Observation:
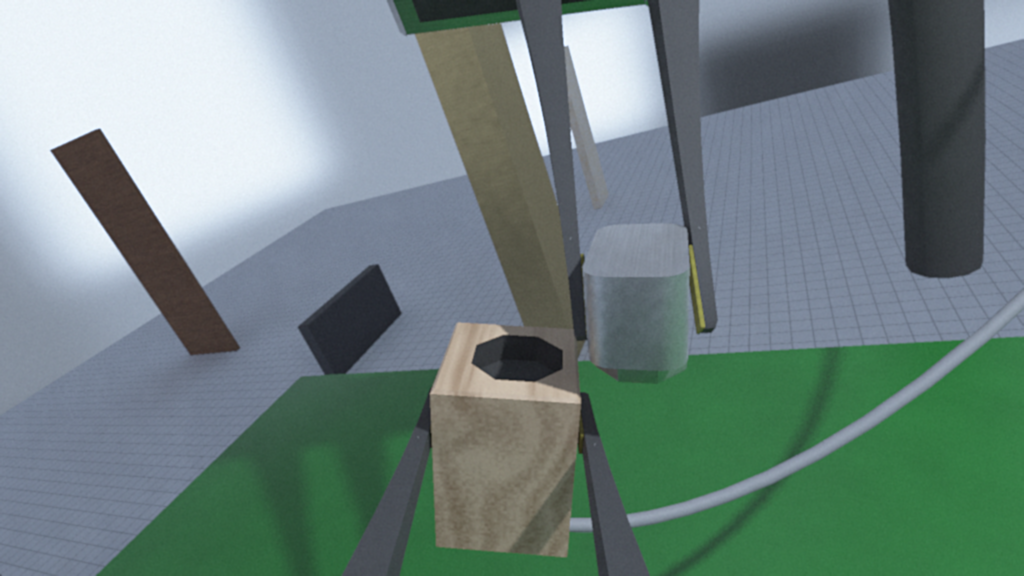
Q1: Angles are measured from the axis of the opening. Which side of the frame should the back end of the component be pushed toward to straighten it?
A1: Right
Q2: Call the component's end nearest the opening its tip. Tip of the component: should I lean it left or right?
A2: Left.
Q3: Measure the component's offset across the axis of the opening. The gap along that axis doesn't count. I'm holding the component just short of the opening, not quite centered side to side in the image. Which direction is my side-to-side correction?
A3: Leftward.
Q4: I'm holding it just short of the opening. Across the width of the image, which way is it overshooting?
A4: To the right.
